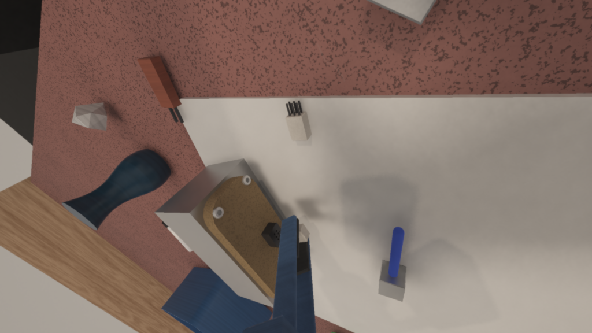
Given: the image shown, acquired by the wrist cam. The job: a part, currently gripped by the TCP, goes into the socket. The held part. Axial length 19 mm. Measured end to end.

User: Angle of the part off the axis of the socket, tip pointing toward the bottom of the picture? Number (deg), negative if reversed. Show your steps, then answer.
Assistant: Tip at x=281, y=235
10 mm back along its center line: x=293, y=234
If it were straight, that would be at x=293, y=237
The difference has a component of 3.0 px toward the top of the picture
At about 1.72 px/mm, that's 3.0 / 1.72 = 1.7 mm
Its rear end leans asin(1.7 / 10) = 10° that way, so its tip points toward the bottom of the picture
So: 10

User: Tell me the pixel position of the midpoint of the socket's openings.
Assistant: x=277, y=235

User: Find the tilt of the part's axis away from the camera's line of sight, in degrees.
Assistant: 51 degrees

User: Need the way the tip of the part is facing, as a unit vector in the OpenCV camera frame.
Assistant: [-0.81, 0.28, 0.51]

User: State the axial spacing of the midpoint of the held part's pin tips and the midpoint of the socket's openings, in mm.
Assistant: 2.5 mm

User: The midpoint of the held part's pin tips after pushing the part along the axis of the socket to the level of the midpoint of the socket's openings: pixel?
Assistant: x=278, y=235
